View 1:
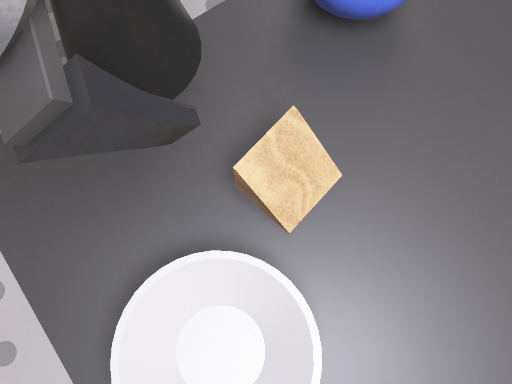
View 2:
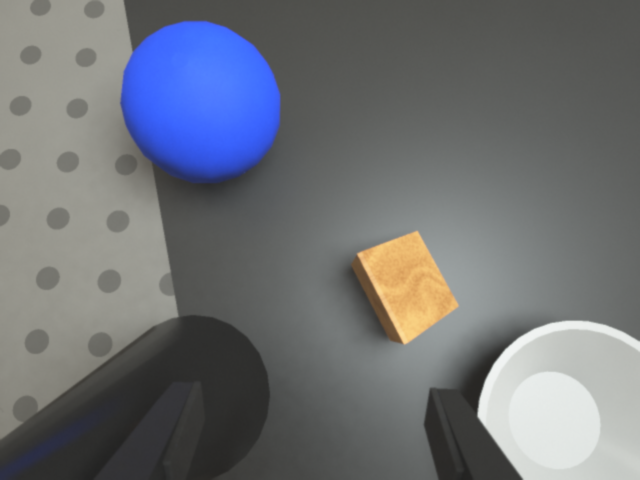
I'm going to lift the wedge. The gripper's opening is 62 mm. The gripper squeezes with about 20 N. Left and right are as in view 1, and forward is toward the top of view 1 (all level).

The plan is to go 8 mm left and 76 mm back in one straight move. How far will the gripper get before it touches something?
All the way
